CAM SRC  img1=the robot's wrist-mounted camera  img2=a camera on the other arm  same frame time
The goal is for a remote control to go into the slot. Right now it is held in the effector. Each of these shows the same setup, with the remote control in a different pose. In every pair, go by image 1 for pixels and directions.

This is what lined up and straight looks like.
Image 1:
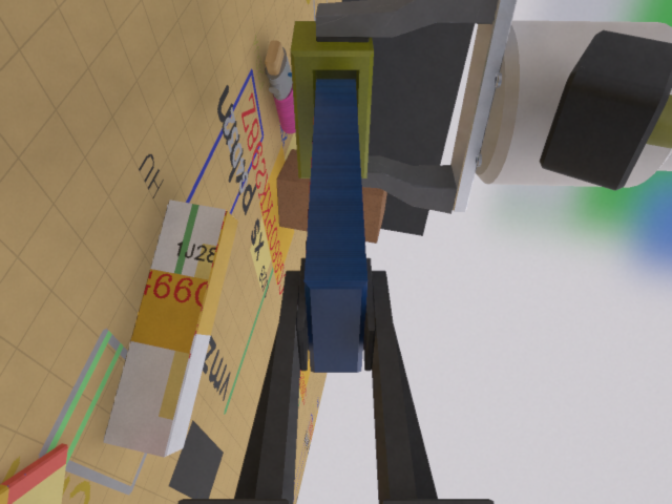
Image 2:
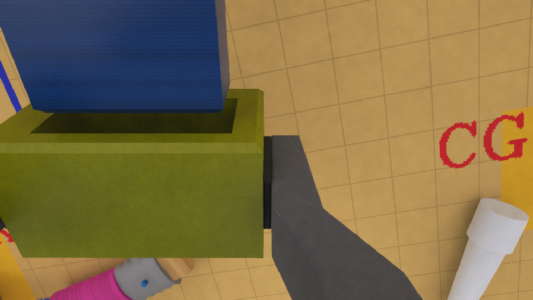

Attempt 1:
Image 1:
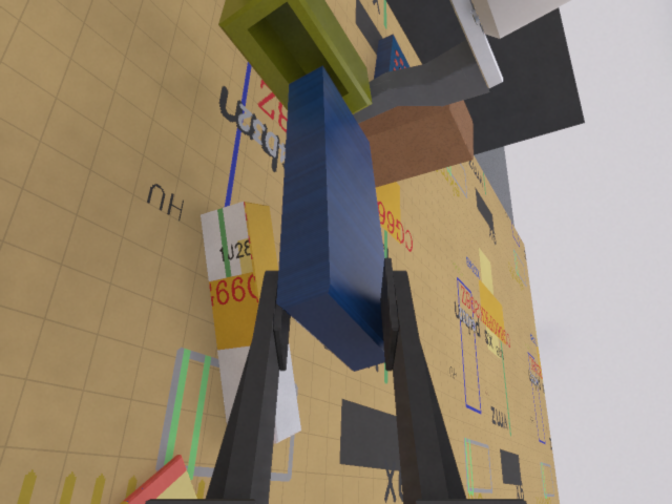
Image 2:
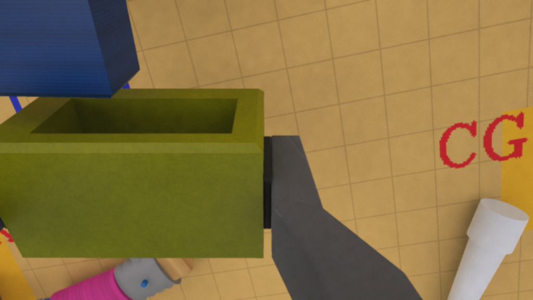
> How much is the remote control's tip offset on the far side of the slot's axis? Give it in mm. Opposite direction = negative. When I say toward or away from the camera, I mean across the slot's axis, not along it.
15.8
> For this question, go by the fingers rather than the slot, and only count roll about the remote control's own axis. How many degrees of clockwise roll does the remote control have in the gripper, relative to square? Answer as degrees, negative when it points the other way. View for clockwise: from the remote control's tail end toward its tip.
-29
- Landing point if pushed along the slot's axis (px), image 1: [330, 103]
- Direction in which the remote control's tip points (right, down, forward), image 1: [-0.03, -0.74, 0.67]

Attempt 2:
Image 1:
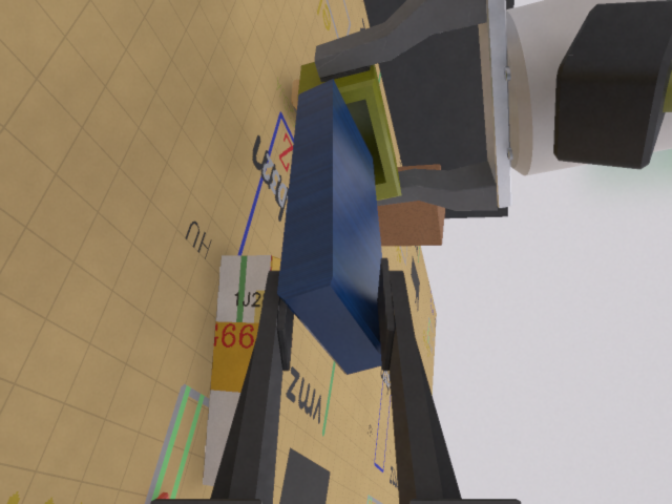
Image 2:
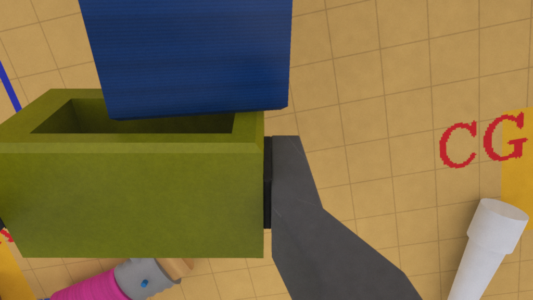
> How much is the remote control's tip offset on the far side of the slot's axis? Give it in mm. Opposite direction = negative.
-10.4
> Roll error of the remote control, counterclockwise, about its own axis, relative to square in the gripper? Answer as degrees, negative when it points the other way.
25
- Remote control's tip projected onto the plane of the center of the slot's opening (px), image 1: [337, 125]
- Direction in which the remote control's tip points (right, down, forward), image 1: [0.00, -0.70, 0.72]

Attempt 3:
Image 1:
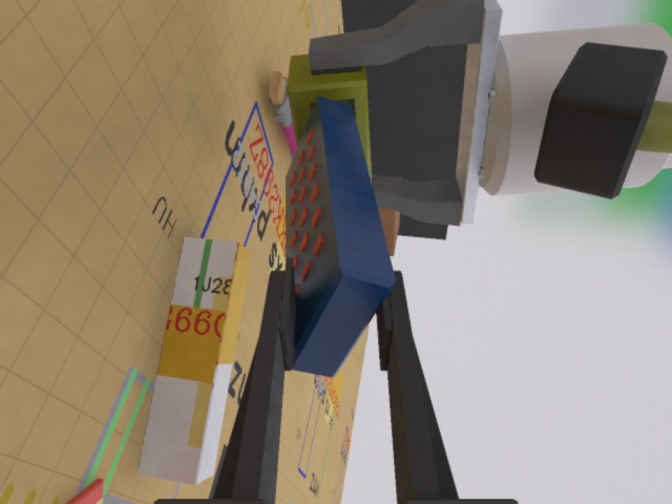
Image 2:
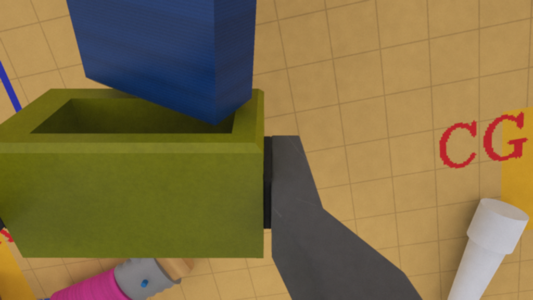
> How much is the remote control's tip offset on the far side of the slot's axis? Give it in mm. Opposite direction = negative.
-2.9
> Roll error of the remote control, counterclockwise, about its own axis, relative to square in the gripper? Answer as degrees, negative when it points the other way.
-22
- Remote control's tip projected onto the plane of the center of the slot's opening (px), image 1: [317, 139]
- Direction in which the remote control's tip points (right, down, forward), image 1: [-0.08, -0.63, 0.77]
